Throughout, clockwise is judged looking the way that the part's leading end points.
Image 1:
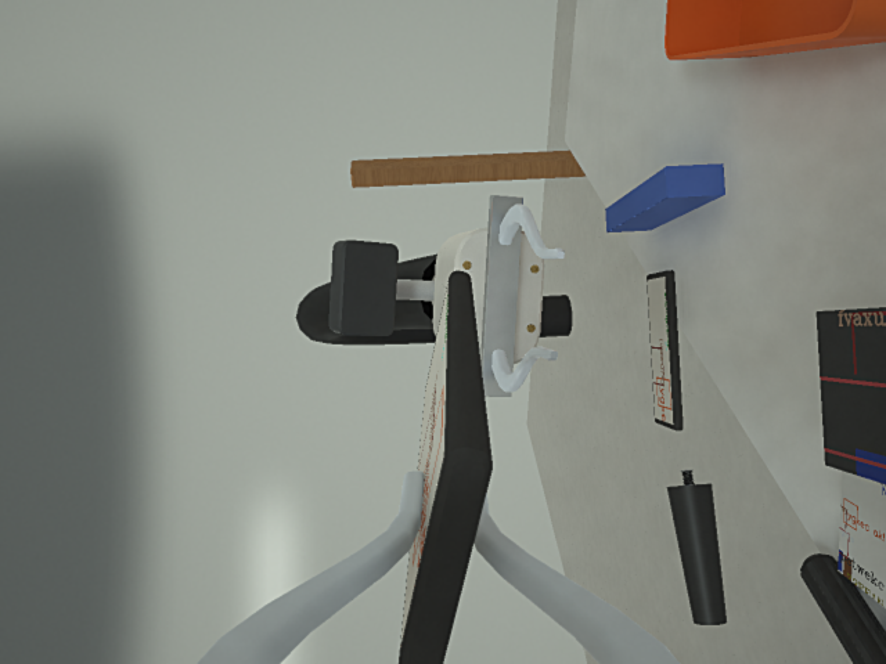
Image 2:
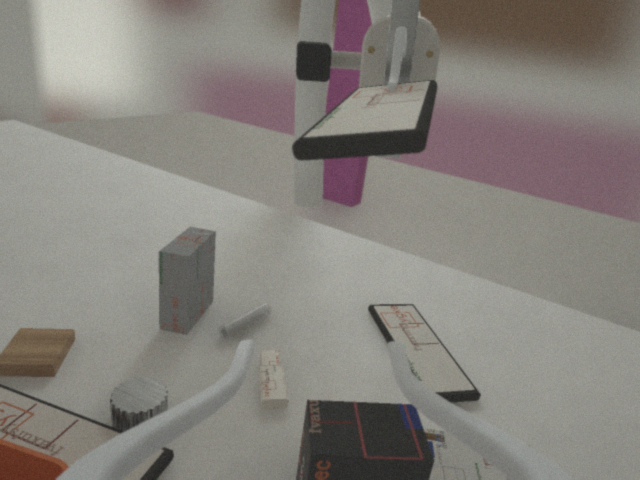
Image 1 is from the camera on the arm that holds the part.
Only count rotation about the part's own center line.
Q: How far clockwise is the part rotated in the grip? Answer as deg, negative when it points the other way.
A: 11

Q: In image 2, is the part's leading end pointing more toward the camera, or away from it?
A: Toward
